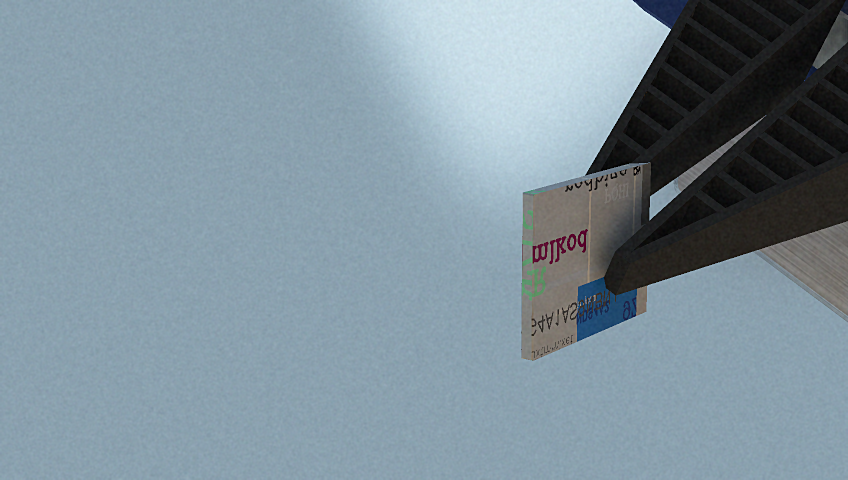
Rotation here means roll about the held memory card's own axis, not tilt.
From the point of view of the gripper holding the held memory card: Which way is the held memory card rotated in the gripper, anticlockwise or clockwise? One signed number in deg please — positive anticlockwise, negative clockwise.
-31
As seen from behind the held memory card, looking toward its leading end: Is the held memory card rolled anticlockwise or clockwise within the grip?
Clockwise
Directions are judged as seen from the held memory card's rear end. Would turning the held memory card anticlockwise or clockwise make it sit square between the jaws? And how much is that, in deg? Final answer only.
31 degrees anticlockwise
